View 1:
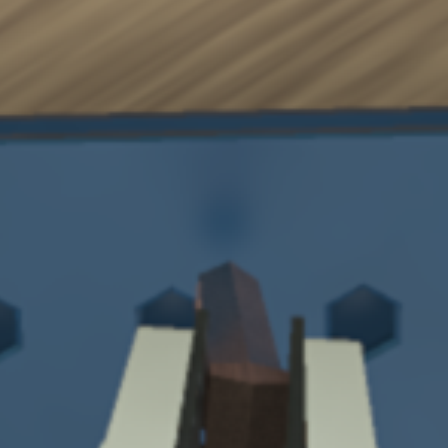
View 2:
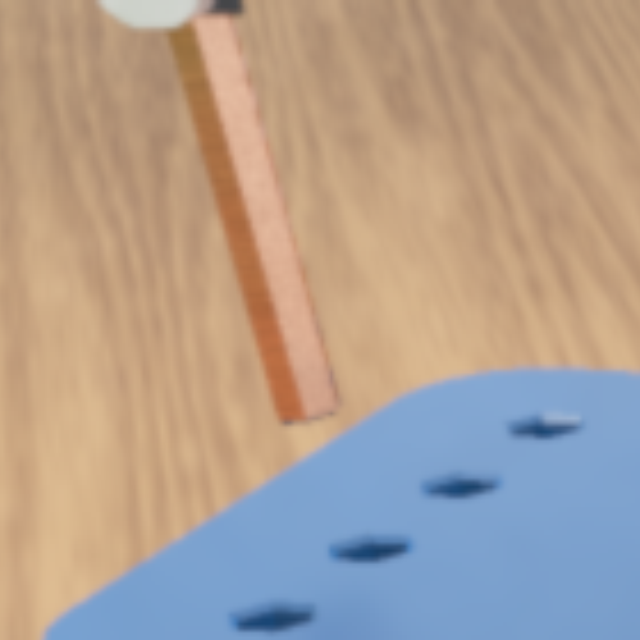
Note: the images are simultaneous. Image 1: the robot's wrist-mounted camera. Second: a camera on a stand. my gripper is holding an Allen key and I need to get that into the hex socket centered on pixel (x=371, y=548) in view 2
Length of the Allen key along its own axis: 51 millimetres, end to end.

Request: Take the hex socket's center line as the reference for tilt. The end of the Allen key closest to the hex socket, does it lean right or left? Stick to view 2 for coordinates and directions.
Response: It leans right.
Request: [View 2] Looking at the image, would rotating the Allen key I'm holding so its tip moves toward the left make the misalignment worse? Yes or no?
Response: No
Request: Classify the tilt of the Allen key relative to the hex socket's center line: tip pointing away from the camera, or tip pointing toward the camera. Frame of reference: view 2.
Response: Toward
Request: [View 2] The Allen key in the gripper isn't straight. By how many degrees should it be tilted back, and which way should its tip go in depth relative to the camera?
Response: 6°, tip away from the camera
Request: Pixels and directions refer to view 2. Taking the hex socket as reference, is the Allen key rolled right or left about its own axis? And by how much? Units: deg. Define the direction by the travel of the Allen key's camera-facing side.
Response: Left, 7 deg
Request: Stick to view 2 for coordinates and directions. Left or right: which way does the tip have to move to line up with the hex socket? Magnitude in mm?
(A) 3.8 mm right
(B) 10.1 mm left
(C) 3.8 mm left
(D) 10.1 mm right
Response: A
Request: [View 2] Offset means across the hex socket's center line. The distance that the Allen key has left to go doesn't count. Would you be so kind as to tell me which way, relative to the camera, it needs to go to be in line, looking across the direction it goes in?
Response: Toward the camera
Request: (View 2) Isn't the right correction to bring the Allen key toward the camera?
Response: Yes
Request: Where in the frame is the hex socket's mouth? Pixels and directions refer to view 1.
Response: (173, 327)
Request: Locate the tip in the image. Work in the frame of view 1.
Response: (226, 293)
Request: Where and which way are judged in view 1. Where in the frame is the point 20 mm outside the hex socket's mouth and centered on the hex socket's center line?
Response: (169, 404)
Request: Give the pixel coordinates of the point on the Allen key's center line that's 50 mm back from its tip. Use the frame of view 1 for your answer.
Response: (248, 427)
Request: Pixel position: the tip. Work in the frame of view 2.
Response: (311, 416)
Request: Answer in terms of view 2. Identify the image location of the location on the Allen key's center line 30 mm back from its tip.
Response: (220, 94)
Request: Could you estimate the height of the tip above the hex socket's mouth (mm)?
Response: 10.6 mm
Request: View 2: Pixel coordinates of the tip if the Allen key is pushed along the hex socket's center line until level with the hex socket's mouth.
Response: (327, 525)
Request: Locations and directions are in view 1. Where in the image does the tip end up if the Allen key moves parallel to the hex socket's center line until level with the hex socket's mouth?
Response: (225, 258)
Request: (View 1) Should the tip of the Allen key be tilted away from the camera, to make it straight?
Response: No
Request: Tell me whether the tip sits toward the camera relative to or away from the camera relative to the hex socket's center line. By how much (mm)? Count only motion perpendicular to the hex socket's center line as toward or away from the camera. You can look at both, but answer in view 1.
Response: Toward, 7.6 mm
